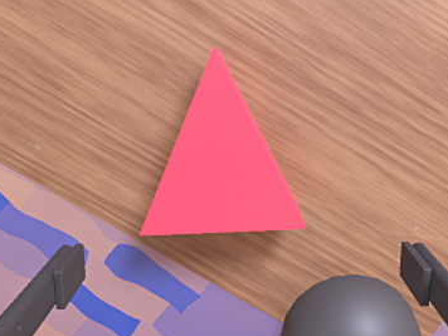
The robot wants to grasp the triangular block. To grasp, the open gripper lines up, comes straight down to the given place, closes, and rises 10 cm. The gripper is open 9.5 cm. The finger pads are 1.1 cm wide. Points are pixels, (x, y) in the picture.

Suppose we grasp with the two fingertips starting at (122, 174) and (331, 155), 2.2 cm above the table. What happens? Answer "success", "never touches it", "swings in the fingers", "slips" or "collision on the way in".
success
